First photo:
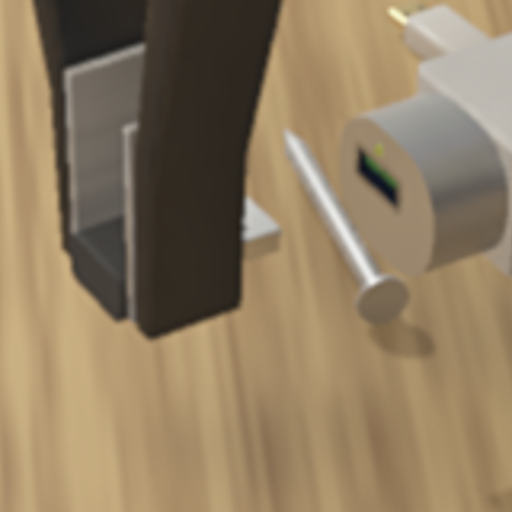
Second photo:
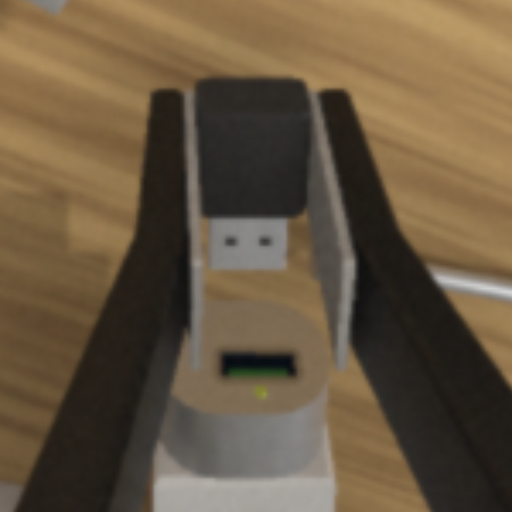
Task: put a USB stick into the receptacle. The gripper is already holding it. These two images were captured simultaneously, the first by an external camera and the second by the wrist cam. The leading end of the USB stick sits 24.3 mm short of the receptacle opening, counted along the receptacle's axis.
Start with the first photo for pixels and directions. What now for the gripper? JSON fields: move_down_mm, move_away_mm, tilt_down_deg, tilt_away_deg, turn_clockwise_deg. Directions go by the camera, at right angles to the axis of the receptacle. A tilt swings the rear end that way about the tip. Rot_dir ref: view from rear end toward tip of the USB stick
{"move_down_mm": -0.7, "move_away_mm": 3.2, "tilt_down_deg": 0, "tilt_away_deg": 0, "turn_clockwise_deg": 0}
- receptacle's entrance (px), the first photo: [378, 177]
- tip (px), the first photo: [262, 221]
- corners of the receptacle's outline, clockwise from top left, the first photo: [358, 146], [399, 183], [397, 209], [357, 172]
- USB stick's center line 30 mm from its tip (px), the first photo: [102, 275]
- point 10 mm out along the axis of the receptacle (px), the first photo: [327, 195]
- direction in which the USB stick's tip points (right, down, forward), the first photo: [0.89, -0.34, 0.31]
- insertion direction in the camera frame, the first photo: [0.89, -0.34, 0.31]
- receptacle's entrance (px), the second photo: [257, 365]
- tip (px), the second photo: [245, 259]
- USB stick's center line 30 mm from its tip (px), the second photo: [252, 103]
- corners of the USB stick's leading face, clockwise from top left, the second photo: [207, 249], [282, 249], [285, 270], [208, 270]
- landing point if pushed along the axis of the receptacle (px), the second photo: [241, 372]
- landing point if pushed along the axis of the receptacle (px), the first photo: [388, 179]

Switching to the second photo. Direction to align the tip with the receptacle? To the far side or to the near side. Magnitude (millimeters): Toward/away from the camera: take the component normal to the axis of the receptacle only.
far side, 2 mm

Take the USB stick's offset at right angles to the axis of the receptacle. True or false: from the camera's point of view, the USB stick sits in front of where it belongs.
True

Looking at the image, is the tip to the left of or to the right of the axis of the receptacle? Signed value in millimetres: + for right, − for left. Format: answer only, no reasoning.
-3

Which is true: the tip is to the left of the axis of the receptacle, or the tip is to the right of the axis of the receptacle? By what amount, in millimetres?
left, 3 mm
